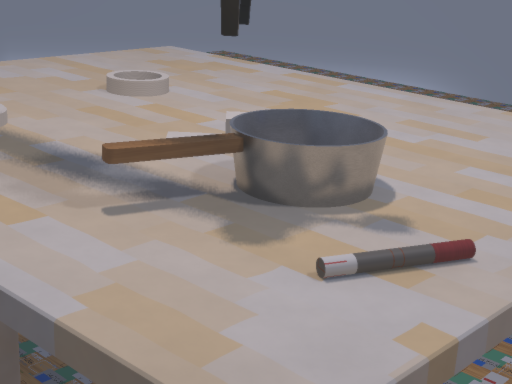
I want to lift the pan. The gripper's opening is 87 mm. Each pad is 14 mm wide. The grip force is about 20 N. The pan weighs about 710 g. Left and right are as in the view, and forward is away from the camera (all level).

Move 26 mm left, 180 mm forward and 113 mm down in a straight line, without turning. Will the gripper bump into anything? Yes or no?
No
